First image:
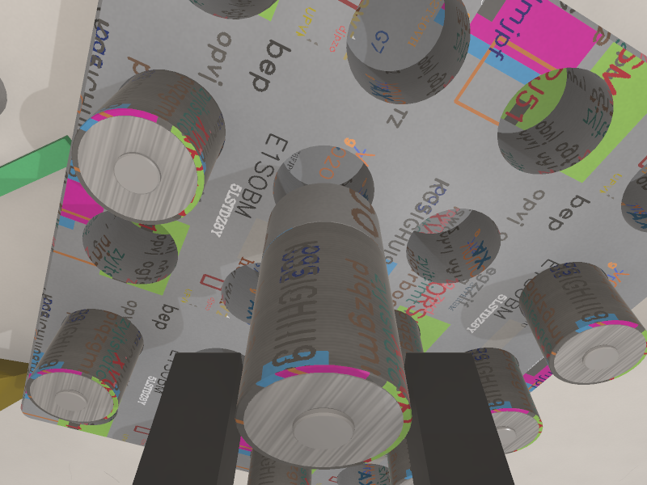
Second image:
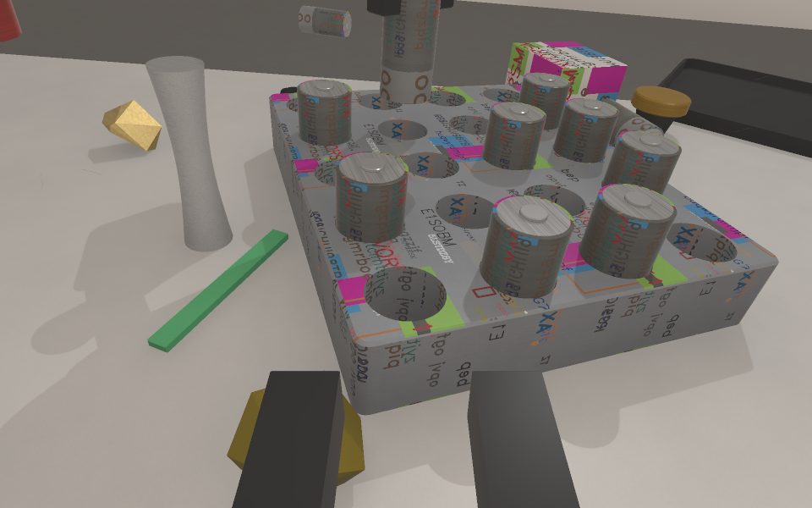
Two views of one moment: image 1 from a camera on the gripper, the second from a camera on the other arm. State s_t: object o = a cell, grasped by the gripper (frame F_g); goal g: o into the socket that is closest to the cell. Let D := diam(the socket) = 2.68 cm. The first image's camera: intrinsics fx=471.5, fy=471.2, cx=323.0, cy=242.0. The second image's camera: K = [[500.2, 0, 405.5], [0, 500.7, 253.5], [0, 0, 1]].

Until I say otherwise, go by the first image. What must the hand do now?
It's lined up and straight, so push it straight in.
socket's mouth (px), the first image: (323, 192)
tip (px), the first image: (323, 231)
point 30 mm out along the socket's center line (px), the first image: (323, 263)
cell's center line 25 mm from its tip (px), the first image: (323, 306)
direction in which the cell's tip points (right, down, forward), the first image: [0.00, -0.59, 0.81]
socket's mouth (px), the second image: (402, 129)
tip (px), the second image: (405, 95)
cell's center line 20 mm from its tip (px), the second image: (408, 54)
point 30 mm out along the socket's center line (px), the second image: (407, 71)
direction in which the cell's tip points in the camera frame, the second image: [-0.08, 0.80, 0.59]
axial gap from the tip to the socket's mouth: 18 mm
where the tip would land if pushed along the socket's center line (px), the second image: (402, 129)
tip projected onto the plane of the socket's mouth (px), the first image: (323, 192)
